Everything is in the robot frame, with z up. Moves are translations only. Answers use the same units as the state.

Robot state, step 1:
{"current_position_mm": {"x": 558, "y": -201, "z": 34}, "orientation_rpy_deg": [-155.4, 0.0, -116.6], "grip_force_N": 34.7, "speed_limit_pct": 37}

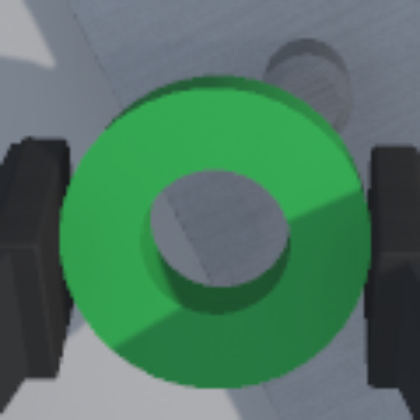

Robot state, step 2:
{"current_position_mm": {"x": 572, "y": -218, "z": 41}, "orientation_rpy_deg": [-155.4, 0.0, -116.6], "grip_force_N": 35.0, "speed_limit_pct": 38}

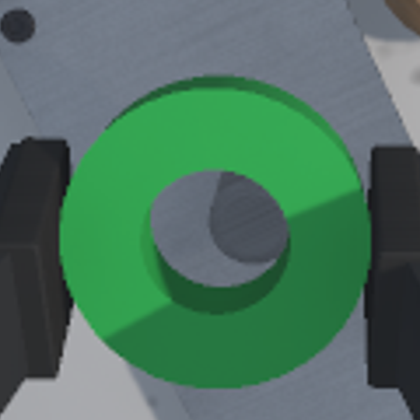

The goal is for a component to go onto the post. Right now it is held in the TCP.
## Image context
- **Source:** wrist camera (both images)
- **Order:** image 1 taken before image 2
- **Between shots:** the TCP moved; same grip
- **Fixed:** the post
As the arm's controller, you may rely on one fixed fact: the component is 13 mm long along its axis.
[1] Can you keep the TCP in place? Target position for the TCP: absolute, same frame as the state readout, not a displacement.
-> {"x": 572, "y": -218, "z": 41}

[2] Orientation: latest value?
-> [-155.4, 0.0, -116.6]
